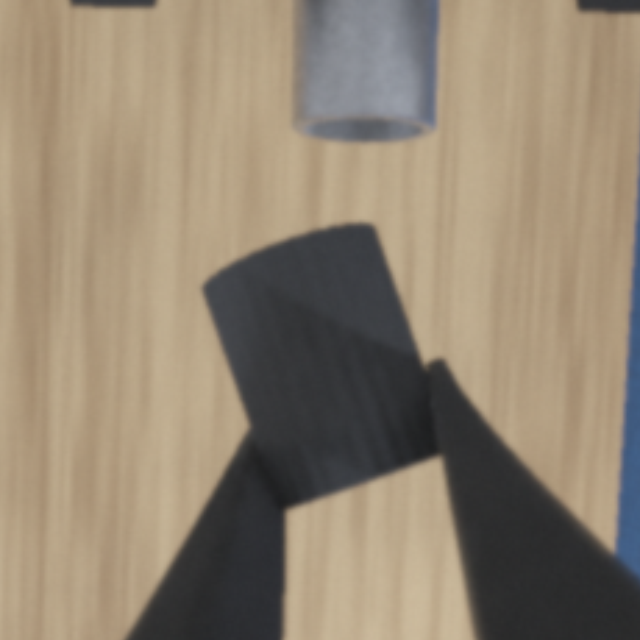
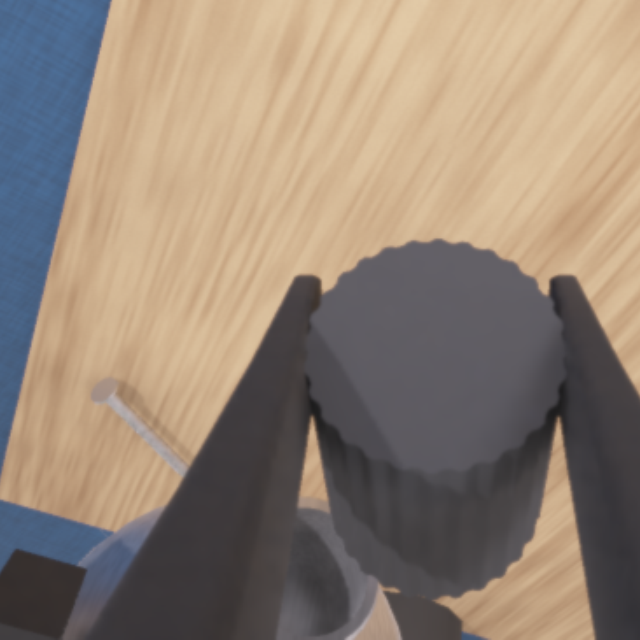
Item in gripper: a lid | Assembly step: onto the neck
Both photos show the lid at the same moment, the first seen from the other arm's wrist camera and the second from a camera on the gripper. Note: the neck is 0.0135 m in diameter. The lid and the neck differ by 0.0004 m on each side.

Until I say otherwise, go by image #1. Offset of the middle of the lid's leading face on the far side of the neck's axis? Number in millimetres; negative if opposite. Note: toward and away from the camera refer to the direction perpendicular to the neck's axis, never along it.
+4.5
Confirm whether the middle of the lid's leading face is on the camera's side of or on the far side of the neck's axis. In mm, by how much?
4.5 mm to the far side
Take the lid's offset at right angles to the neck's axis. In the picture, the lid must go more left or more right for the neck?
More right
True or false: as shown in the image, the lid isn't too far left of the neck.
False
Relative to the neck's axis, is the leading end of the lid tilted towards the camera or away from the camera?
away
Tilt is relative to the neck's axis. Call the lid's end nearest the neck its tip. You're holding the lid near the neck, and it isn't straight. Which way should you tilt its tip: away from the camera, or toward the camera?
toward
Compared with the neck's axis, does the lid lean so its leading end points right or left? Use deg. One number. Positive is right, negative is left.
-20.2
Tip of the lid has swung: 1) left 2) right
1
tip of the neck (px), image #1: (363, 130)
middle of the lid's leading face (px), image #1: (288, 259)
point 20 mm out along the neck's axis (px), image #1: (359, 348)
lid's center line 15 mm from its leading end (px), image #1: (339, 405)
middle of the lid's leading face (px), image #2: (435, 488)
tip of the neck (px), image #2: (308, 569)
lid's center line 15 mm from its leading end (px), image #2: (435, 402)
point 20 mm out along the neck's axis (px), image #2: (382, 463)
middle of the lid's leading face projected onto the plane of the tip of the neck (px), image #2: (390, 543)
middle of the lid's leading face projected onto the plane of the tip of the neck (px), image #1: (289, 138)
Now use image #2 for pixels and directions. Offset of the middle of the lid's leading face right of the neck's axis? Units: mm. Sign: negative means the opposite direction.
+7.5
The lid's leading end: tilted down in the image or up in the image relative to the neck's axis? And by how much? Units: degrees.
3.3° up
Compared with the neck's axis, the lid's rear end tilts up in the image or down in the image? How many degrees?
3.3° down
